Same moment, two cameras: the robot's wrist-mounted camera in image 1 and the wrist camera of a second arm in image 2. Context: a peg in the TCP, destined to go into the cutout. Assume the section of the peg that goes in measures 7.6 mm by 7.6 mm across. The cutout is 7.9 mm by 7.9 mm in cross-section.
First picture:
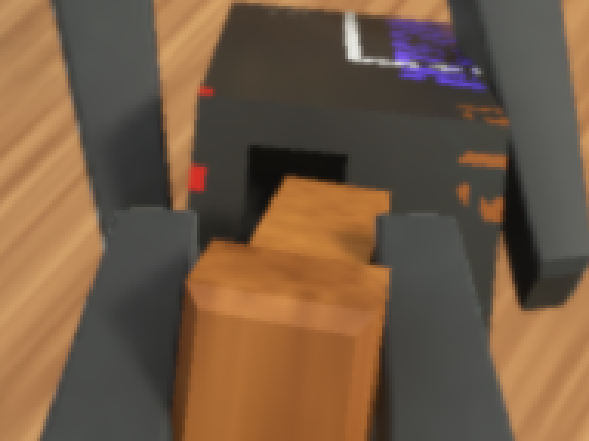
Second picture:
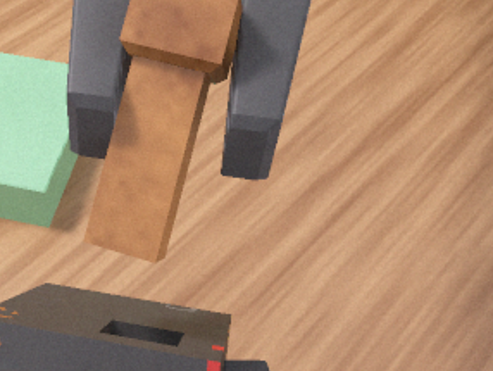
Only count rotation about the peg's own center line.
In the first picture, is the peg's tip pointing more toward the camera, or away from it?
Away
